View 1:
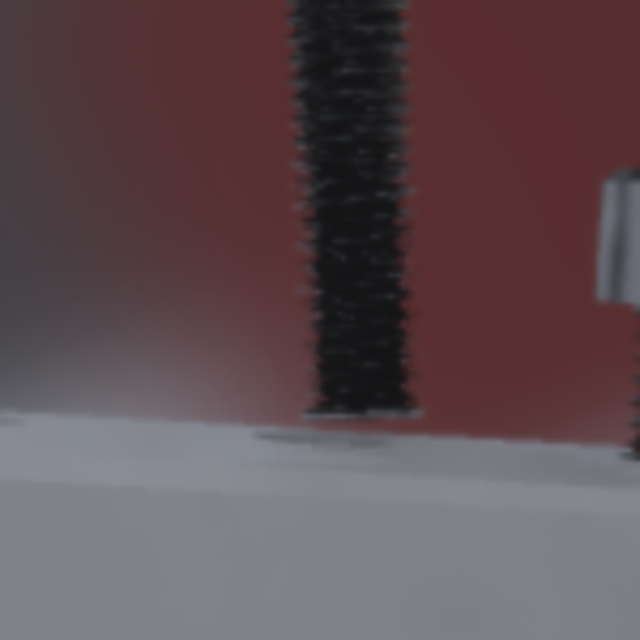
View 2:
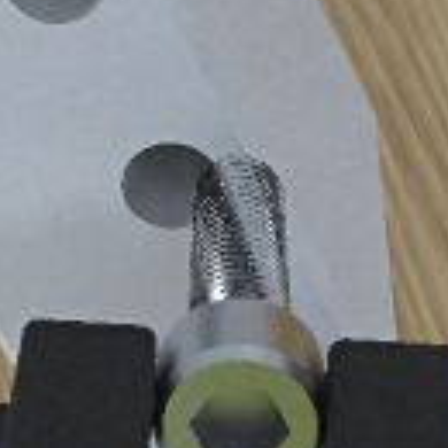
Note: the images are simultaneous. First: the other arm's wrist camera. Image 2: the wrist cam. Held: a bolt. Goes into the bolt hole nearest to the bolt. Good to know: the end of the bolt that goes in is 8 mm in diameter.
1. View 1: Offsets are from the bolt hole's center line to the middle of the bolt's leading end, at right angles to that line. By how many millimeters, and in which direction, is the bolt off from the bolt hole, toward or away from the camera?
5.4 mm away from the camera

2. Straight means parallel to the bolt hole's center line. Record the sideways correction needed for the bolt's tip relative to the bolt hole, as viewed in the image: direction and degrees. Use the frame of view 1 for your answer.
Left, 6°

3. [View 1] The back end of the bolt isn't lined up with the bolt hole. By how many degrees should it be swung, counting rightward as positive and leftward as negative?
+6°

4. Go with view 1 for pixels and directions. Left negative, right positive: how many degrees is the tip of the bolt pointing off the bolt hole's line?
6°

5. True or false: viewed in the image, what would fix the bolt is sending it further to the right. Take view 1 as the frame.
False

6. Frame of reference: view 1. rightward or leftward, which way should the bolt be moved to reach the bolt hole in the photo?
leftward

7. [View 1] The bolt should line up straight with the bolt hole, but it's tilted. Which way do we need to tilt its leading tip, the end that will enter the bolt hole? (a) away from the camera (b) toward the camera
a
